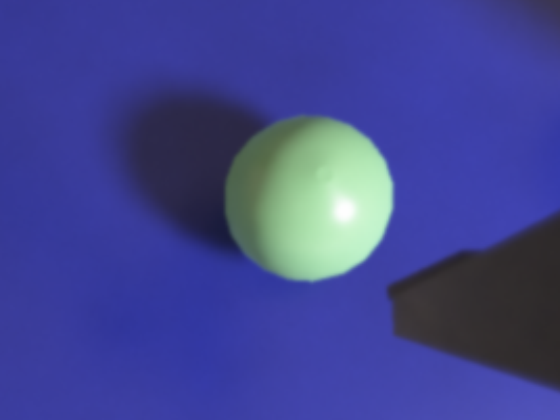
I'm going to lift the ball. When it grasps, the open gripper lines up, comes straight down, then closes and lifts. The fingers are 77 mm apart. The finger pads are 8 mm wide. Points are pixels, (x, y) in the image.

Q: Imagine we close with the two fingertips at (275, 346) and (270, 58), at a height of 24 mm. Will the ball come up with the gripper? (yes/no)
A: yes
